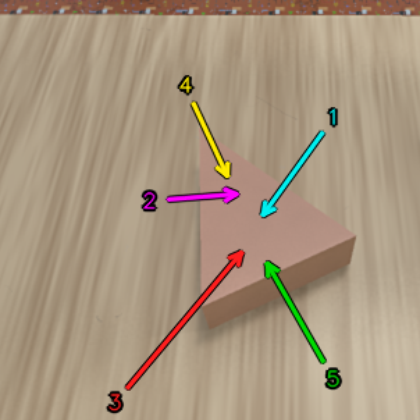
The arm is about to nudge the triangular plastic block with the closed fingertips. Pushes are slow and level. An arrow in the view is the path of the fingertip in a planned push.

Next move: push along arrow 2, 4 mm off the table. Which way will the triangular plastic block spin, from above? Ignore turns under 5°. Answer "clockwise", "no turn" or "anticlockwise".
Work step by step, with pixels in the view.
The push goes from (168, 199) to (236, 194).
In the view, it goes mostly right.
The center of mass is at (252, 232). Projected to the push's height, it's at (253, 241).
The push's line passes above the center of mass.
Pushing right, above the center of mass, turns it clockwise.
Answer: clockwise
